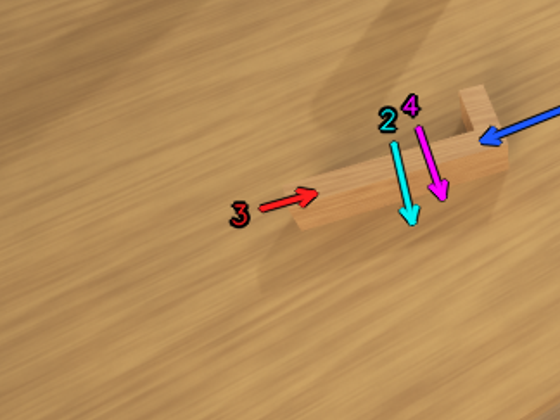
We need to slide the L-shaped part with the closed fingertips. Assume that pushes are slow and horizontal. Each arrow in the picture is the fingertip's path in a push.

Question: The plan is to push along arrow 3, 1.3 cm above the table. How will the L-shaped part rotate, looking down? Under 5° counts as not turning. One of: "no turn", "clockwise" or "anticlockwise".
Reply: no turn
